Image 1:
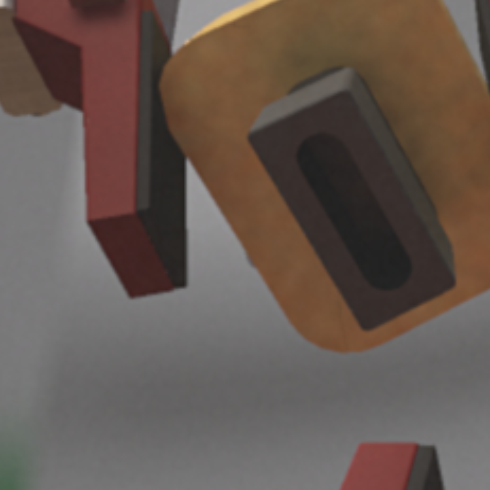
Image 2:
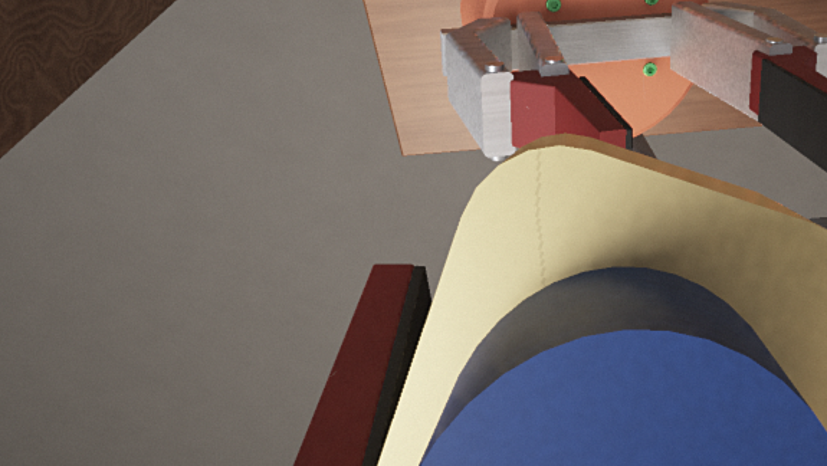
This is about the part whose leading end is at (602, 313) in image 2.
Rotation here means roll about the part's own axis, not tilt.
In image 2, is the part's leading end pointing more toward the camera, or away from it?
away
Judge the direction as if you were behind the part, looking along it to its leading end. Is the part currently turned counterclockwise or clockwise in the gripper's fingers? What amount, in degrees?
clockwise, 18°
